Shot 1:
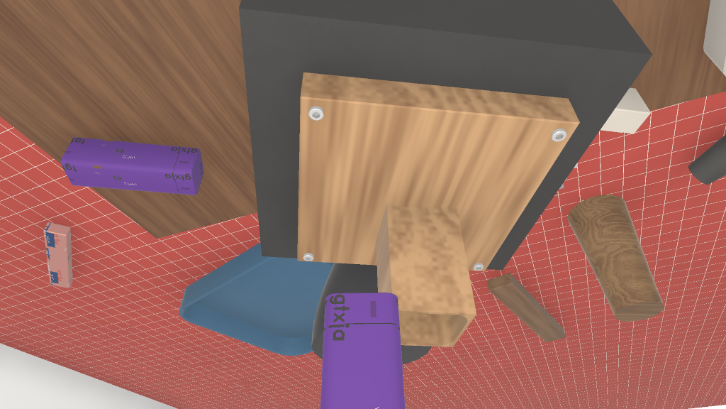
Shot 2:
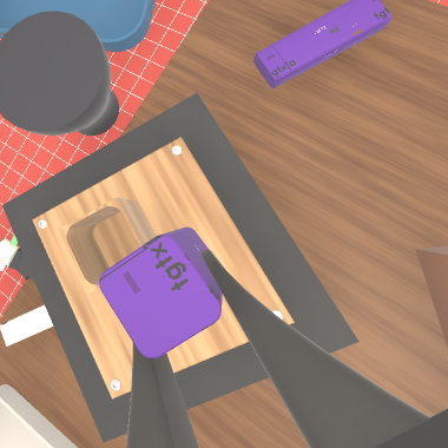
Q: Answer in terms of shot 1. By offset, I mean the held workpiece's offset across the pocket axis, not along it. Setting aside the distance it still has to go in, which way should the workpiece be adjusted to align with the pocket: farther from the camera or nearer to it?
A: Farther
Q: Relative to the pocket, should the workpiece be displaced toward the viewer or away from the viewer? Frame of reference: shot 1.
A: Away from the viewer
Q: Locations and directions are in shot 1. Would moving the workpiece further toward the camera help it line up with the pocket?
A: No
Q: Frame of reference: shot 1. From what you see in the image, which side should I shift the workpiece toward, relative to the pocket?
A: The right
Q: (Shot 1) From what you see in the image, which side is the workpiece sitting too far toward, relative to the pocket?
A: The left
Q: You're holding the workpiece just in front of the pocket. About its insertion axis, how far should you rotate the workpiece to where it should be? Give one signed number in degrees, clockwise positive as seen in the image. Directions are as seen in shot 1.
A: +7.1°
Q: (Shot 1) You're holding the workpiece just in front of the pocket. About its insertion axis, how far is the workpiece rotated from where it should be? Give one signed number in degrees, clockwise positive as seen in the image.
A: -7.1°
